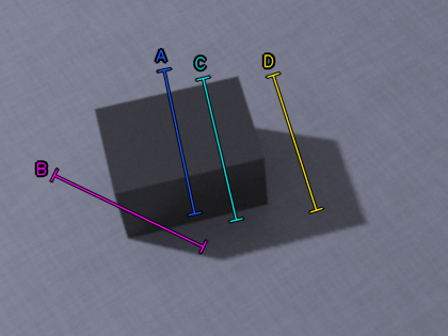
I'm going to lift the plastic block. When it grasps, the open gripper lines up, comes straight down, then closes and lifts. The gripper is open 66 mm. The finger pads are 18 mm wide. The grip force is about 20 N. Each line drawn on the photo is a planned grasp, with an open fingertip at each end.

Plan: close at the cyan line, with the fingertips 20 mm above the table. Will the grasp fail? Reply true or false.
false
